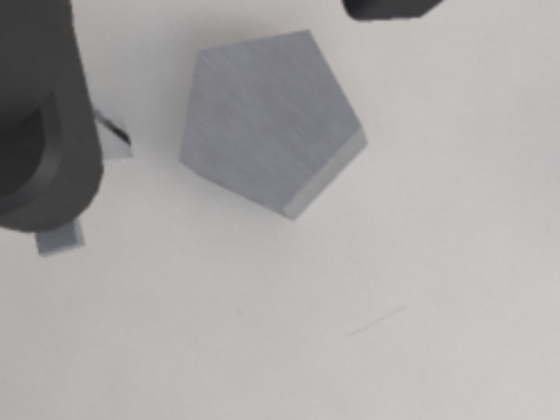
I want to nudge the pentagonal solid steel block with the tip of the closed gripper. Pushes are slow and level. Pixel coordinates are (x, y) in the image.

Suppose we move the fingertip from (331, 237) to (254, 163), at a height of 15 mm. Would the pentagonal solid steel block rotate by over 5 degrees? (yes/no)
yes
